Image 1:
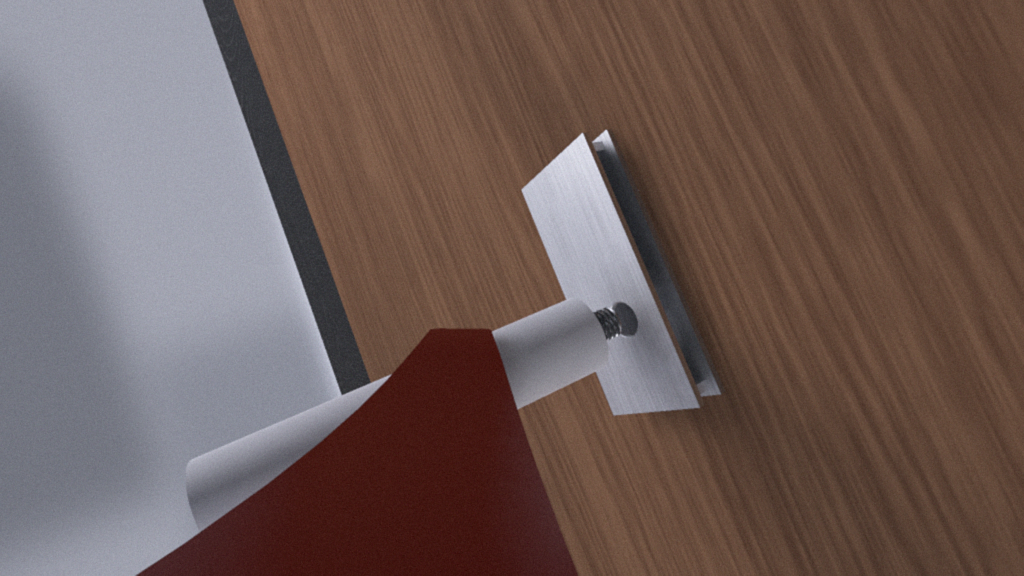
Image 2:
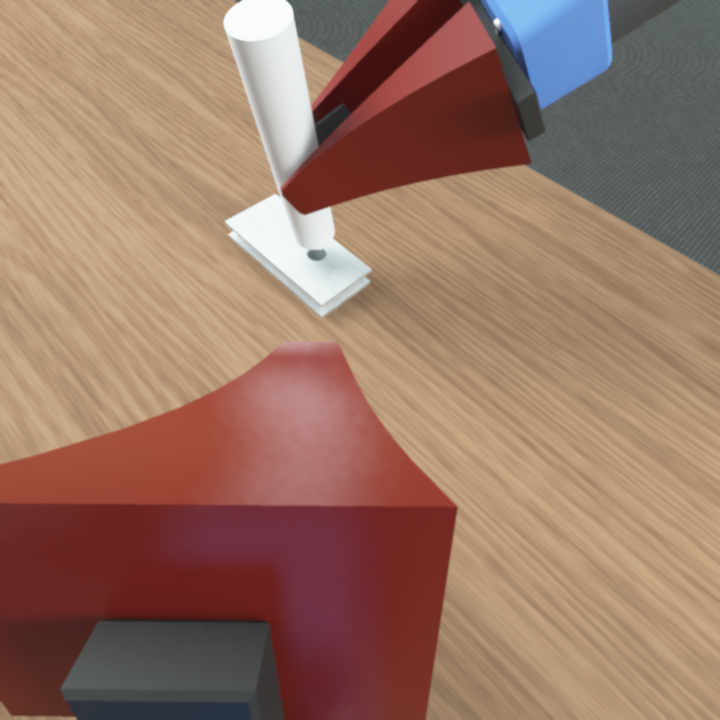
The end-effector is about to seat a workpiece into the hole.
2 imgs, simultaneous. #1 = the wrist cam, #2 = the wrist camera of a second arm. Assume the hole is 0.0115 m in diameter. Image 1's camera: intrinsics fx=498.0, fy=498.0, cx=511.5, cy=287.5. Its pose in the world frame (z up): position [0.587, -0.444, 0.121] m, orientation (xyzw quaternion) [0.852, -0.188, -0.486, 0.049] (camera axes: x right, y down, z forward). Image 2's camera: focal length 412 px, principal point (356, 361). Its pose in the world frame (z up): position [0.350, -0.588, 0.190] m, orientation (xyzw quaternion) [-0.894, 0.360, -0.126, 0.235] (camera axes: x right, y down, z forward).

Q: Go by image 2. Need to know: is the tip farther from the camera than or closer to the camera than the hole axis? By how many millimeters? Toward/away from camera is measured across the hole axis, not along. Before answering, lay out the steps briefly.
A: Image 2: tip at (317, 243), hole at (316, 253)
Image 1: tip at (612, 320), hole at (623, 319)
Let g be the gap along the axis, d the offset away from image 2's camera, and s the offset to the right in image 2
s ≈ 0.5 mm
In image 2 it looks 5.4 mm out along the axis: 0.71 g + 0.7 d = 5.4
In image 1 it looks 3.1 mm out along the axis: 0.74 g - 0.46 d - 0.48 s = 3.1
Solving: g = 5.7 mm, d = 1.9 mm
Answer: 1.9 mm farther

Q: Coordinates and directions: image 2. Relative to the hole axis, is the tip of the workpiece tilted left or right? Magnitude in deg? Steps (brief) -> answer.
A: Tip at (317, 243)
50 mm back along its center line: (299, 177)
If it were straight, that would be at (314, 164)
The difference has a component of 14.9 px left
At about 2.13 px/mm, that's 14.9 / 2.13 = 7.0 mm
Its rear end leans asin(7.0 / 50) = 8° that way, so its tip points right
Answer: 8 degrees right

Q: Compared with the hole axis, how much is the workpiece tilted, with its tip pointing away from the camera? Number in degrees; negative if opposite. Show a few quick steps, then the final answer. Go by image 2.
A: If it were straight, the workpiece would be seen about 47° from end-on
It's seen about 38° from end-on
Its rear end leans 47 - 38 = 9° closer to the camera, so its tip points farther from the camera
Answer: +9

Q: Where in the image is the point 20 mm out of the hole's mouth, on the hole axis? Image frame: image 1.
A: (576, 340)

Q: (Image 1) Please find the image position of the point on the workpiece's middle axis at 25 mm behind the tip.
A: (543, 352)

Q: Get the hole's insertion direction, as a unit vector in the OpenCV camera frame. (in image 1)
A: [0.81, -0.27, 0.52]

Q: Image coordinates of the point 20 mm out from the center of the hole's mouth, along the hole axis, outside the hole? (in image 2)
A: (315, 226)

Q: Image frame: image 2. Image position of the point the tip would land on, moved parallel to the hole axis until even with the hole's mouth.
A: (317, 251)

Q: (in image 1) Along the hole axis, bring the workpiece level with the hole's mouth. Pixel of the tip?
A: (625, 315)

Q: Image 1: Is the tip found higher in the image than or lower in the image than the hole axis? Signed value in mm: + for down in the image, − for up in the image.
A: -1.0
